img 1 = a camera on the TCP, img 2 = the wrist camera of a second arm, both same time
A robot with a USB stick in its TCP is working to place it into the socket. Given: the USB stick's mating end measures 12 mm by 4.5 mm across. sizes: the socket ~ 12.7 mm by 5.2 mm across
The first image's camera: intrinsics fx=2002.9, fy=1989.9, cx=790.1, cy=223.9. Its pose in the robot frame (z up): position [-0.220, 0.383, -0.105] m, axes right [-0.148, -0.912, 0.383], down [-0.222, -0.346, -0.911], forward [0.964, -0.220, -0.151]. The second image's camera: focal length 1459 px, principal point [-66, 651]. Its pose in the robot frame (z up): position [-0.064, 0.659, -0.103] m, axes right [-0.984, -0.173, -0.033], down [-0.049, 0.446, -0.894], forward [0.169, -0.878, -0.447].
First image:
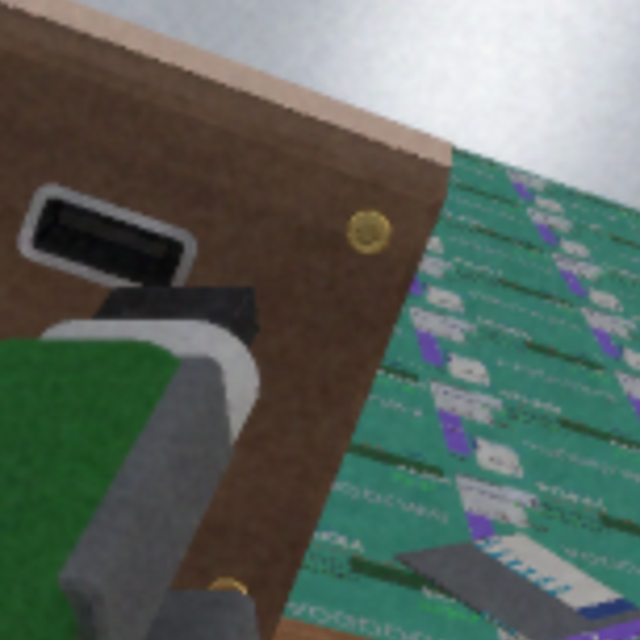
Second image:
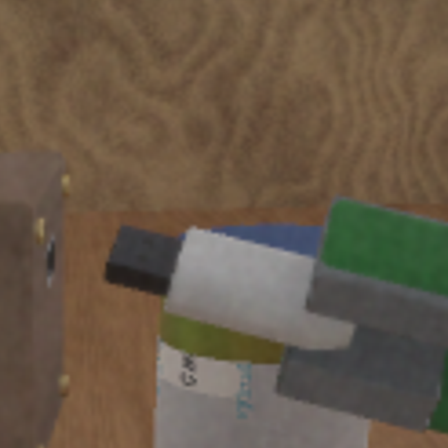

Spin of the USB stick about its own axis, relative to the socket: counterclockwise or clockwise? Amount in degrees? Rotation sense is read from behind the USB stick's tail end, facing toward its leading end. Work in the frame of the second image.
Counterclockwise, 24 degrees
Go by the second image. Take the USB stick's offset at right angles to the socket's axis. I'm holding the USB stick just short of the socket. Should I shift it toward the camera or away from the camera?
I should shift it toward the camera.
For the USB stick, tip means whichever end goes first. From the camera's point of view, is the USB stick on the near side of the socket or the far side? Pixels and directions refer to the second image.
The far side.
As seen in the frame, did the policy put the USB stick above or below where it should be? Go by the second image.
Above
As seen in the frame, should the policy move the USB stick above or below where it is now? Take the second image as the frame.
Below
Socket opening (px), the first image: [108, 244]
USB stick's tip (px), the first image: [187, 308]
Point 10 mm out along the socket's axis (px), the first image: [87, 271]
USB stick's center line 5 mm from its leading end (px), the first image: [170, 334]
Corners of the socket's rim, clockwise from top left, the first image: [47, 194], [187, 242], [167, 294], [28, 246]
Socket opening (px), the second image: [50, 261]
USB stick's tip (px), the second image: [112, 252]
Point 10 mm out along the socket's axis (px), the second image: [107, 262]
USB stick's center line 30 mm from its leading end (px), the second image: [274, 294]
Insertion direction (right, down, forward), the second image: [-0.98, -0.05, 0.17]
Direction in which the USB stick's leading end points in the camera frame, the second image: [-0.95, -0.28, 0.12]
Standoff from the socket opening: 10.2 mm
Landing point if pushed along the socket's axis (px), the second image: [55, 252]
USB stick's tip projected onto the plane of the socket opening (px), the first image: [203, 278]
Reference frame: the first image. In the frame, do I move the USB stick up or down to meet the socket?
up
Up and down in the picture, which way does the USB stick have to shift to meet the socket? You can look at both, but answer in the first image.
Up
